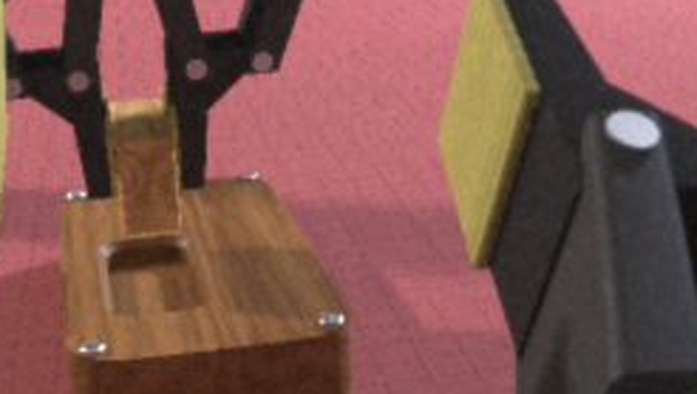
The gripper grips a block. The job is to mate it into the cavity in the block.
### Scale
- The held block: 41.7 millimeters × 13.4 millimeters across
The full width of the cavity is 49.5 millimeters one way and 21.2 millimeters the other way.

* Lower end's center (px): (145, 205)
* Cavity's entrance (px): (152, 272)
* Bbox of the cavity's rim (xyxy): [104, 238, 204, 311]
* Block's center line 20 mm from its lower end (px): (138, 124)
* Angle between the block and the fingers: 1.7°
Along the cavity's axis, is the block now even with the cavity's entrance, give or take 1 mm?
No
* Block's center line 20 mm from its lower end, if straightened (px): (138, 124)
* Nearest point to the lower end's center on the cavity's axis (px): (146, 208)
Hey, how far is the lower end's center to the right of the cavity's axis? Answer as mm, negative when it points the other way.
-0.1
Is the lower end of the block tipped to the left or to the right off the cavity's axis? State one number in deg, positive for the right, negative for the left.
0.1
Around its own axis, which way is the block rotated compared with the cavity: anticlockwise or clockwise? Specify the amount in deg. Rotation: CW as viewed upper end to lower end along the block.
0.0°
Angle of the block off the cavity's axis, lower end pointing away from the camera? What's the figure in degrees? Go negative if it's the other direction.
0.0
